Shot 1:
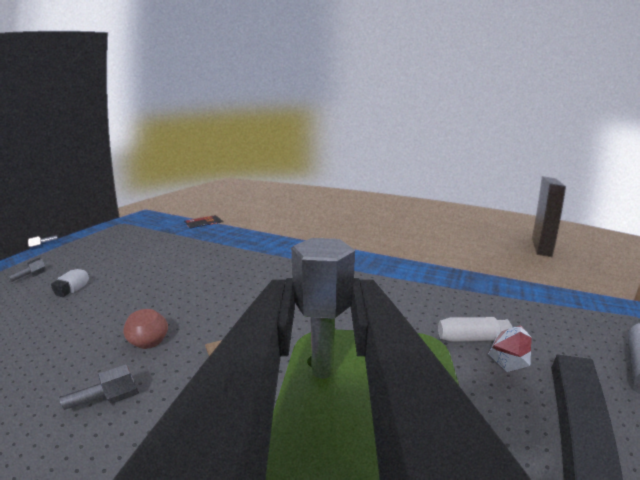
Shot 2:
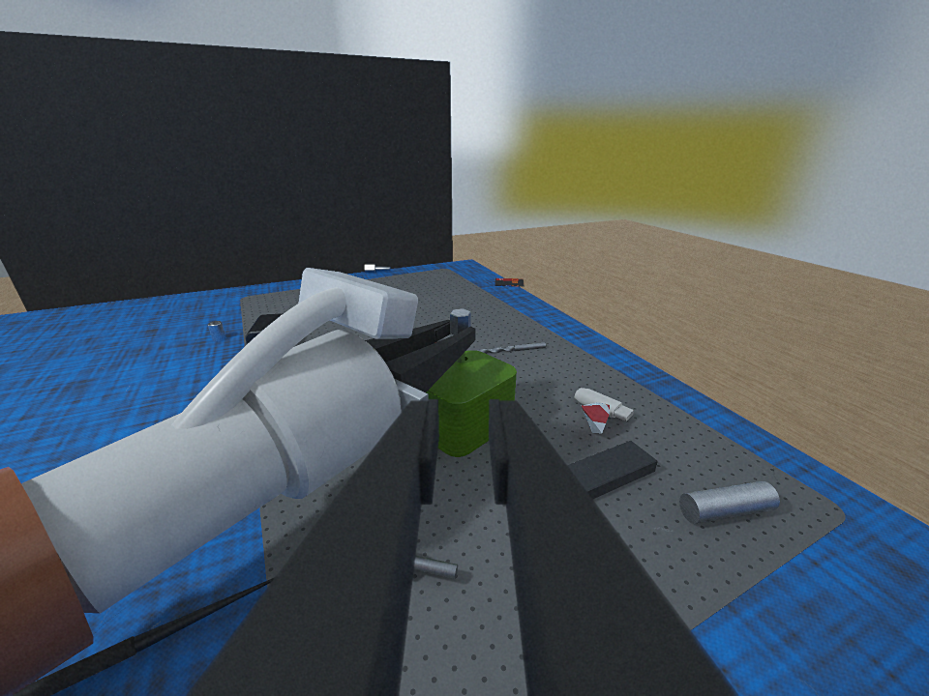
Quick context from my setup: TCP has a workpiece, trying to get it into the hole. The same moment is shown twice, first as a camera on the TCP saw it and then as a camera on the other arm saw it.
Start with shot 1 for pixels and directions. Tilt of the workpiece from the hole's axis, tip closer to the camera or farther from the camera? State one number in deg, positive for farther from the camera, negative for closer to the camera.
0.0

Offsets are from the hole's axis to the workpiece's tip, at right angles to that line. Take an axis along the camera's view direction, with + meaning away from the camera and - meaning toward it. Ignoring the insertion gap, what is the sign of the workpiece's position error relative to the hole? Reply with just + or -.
-

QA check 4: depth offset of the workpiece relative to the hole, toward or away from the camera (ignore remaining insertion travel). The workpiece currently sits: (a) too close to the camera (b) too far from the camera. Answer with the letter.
a
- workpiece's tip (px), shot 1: (322, 370)
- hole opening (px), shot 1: (318, 361)
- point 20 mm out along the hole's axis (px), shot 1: (317, 305)
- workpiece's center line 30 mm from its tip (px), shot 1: (322, 277)
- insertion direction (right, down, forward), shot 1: [0.00, 0.94, 0.34]
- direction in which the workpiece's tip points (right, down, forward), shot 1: [0.00, 0.94, 0.34]
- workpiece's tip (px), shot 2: (460, 360)
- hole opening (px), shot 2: (463, 358)
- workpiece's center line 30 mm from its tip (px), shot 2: (460, 322)
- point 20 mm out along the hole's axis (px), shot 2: (463, 334)
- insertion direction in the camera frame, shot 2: [0.00, 0.89, 0.46]
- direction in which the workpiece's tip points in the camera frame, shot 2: [0.00, 0.89, 0.46]
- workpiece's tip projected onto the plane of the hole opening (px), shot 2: (460, 362)
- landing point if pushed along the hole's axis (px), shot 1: (322, 373)
